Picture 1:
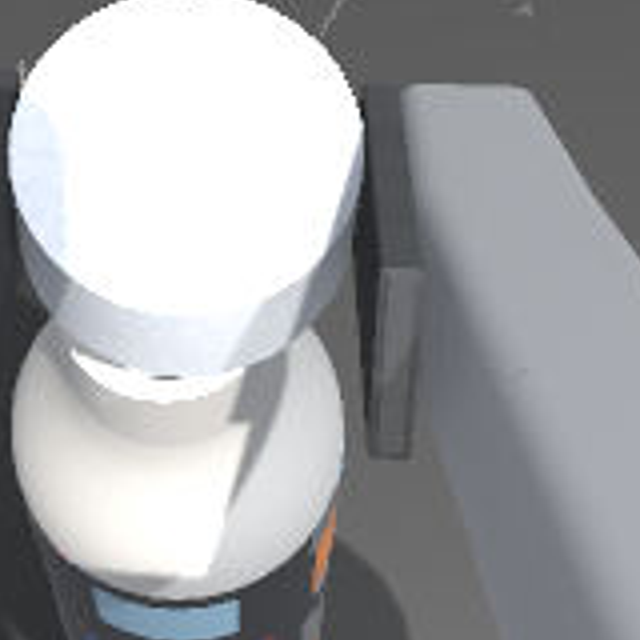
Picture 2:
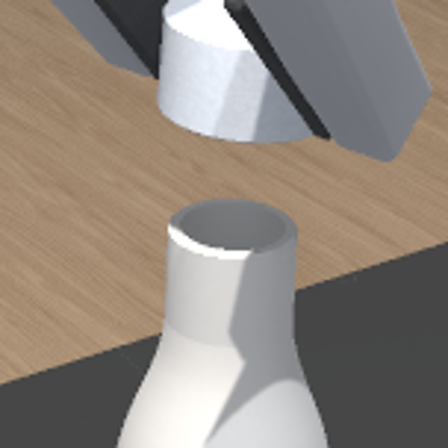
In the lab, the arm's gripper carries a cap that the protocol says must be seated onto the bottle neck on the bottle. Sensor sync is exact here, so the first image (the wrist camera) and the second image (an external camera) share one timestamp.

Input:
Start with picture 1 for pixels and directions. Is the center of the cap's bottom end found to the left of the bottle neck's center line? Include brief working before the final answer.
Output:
Lower end at [185, 221], bottle neck at [165, 291]
Gap along the axis ≈ 16.3 mm
Pushed straight on, it lands at [190, 303]
Its miss has a component of 24.6 px to the right
Scale that way ≈ 14.42 px/mm
Offset = 24.6 / 14.42 = 1.7 mm
So: No
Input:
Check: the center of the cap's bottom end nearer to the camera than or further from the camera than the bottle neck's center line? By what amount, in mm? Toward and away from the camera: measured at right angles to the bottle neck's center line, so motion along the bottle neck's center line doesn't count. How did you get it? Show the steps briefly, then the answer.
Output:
Picture 1: lower end at [185, 221], bottle neck at [165, 291]
Picture 2: lower end at [246, 107], bottle neck at [232, 226]
Let g be the gap along the axis, d the offset away from picture 1's camera, and s the offset to the right in picture 1
s ≈ 1.7 mm
In picture 1 it looks 4.3 mm out along the axis: 0.32 g + 0.95 d - 0.01 s = 4.3
In picture 2 it looks 13.9 mm out along the axis: 0.89 g + 0.39 d - 0.21 s = 13.9
Solving: g = 16.5 mm, d = -1.0 mm
So: 1.0 mm nearer
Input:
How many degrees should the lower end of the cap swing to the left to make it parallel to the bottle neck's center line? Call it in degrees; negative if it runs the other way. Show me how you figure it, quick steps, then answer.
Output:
Lower end at [185, 221]
10 mm back along its center line: [185, 158]
If it were straight, that would be at [182, 163]
The difference has a component of 4.2 px to the right
At about 16.71 px/mm, that's 4.2 / 16.71 = 0.3 mm
Its top leans asin(0.3 / 10) = 2° that way, so its lower end points to the left
So: -2
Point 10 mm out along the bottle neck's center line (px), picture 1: [160, 243]
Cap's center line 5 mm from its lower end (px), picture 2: [249, 68]
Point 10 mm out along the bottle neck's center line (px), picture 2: [235, 150]
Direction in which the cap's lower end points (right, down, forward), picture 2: [-0.08, 0.94, 0.34]
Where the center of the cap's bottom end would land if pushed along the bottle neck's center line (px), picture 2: [241, 232]
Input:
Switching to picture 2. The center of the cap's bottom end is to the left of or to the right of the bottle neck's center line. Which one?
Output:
Right
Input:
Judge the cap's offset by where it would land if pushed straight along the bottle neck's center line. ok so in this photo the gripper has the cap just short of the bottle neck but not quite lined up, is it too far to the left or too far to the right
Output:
too far to the right
